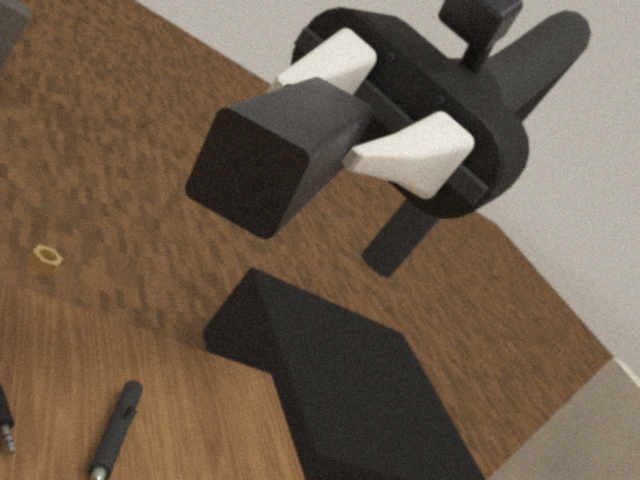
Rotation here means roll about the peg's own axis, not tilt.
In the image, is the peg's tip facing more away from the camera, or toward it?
Toward

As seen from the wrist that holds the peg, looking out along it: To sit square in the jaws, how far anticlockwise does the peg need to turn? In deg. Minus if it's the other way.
+10

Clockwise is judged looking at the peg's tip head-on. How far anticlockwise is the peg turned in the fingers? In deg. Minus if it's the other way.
+10

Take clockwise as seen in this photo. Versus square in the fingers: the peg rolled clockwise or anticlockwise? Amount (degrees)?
10° anticlockwise

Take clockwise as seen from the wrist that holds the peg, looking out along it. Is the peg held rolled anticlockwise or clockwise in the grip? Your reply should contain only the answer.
Clockwise
